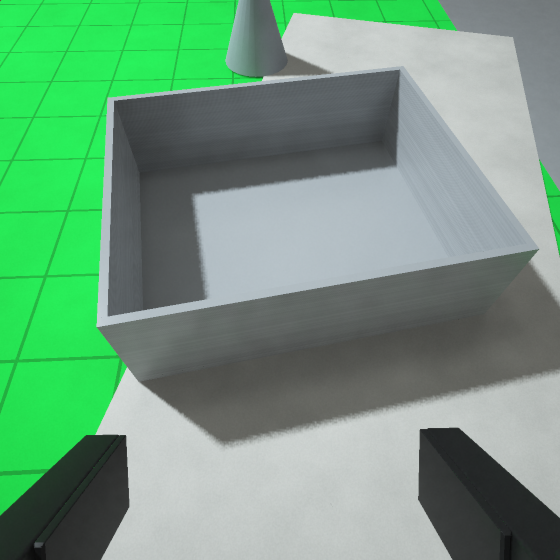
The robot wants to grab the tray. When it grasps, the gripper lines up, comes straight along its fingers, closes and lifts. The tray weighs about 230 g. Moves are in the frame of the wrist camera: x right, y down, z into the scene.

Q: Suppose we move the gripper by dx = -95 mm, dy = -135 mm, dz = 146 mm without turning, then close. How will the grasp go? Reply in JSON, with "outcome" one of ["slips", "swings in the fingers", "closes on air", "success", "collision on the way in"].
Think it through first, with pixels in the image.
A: Open fingertips: (65, 149) and (192, 148)
Their height above the table: 35 mm
Way in: clear.
The fingers overlap it by 39 mm from their tips.
Width at the pads: 11 mm
Once gripped, the pads press on it head-on.
Weight: about 230 g
Center of mass: (288, 213)
The pads can hold that.
Answer: {"outcome": "success"}
